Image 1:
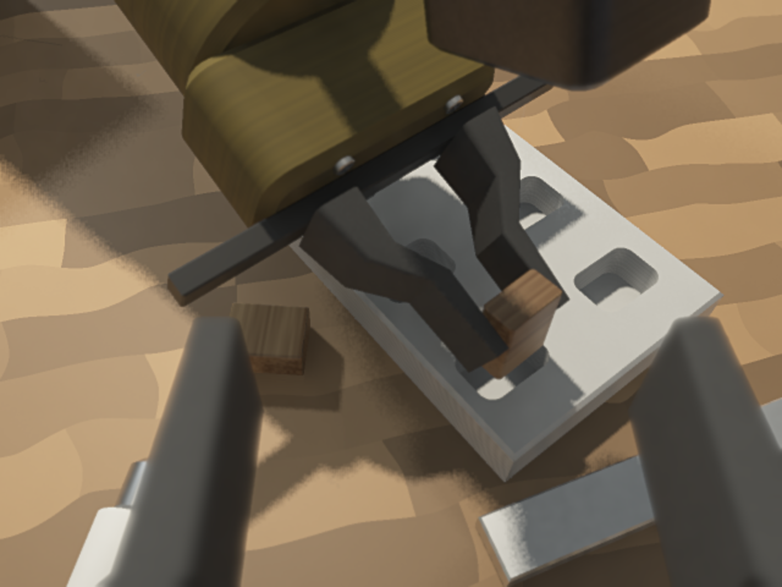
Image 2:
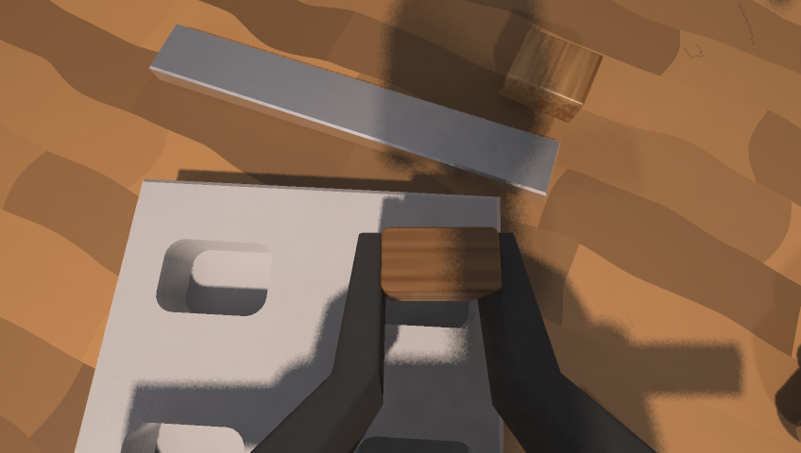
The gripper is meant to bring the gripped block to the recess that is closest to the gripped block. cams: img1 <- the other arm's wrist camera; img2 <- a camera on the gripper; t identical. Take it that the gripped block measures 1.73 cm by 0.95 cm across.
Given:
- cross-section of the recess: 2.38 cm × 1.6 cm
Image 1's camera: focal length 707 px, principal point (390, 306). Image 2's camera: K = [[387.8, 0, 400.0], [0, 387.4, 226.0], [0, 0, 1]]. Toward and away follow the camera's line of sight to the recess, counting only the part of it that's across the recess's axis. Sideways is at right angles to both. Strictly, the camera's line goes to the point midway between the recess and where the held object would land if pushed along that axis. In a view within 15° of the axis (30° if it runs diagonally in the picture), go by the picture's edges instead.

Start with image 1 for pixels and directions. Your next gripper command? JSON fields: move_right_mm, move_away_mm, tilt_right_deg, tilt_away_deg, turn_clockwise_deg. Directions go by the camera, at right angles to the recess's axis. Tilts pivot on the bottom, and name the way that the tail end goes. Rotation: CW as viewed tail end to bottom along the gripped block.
{"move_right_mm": -0.7, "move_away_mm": 1.6, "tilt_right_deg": 1, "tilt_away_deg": 0, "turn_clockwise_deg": 3}
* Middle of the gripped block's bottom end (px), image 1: (508, 350)
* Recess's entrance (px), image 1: (502, 359)
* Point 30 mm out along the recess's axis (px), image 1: (525, 288)
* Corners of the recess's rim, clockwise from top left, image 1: (448, 361), (513, 316), (556, 356), (490, 405)
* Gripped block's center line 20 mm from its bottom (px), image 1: (522, 301)
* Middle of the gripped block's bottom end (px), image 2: (430, 276)
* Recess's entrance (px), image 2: (422, 287)
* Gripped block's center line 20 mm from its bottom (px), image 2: (440, 259)
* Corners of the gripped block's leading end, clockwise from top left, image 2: (386, 253), (472, 253), (475, 301), (386, 301)
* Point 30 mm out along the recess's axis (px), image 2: (434, 262)
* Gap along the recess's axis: 7.0 mm
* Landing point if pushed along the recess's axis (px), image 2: (427, 281)
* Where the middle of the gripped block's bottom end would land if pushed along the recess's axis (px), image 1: (503, 365)
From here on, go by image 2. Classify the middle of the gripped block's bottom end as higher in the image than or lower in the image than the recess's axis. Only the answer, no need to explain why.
Higher
